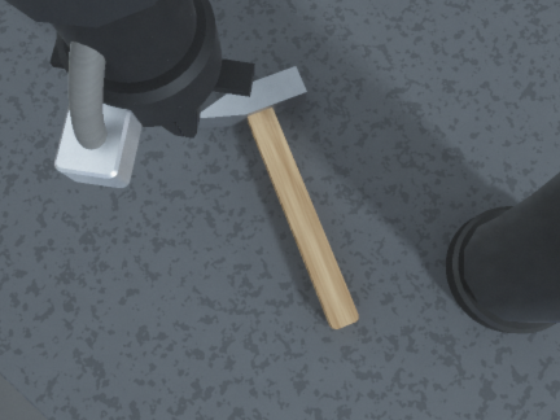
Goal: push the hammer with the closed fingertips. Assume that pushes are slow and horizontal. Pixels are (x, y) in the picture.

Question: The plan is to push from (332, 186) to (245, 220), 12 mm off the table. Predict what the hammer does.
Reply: It slides, and turns clockwise by about 35° (seen from above).
